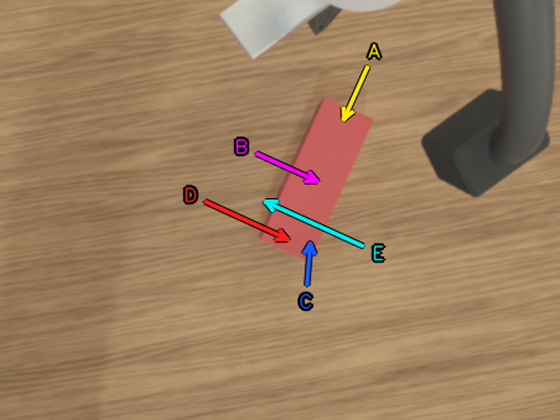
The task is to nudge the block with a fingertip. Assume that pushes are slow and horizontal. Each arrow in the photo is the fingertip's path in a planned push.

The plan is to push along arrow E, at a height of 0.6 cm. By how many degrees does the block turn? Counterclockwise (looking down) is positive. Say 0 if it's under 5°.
-43
